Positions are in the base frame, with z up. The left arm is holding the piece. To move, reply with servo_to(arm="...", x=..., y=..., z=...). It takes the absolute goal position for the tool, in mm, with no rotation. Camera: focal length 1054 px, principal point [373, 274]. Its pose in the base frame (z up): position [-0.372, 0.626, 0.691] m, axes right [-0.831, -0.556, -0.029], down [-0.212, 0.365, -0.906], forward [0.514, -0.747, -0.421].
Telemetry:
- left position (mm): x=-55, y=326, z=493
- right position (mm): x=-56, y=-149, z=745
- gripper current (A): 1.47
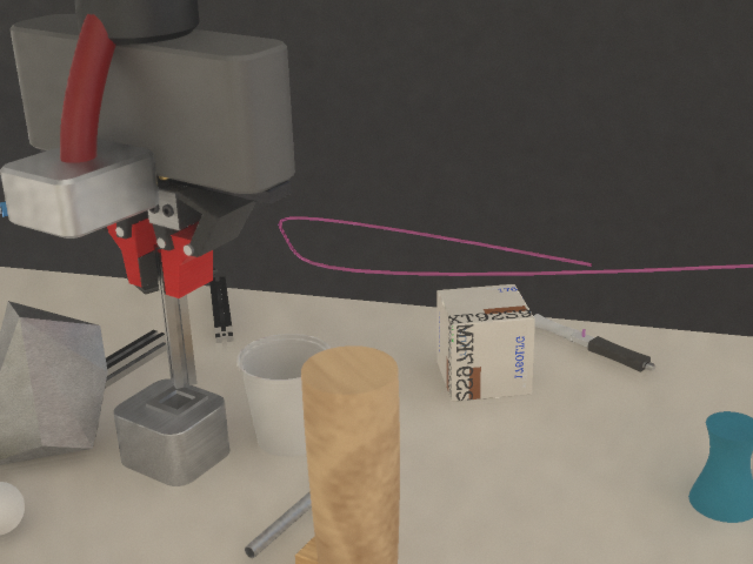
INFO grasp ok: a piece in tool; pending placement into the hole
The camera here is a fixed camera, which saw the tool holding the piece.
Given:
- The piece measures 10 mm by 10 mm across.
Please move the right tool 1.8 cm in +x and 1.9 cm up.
servo_to(arm="right", x=-38, y=-149, z=764)
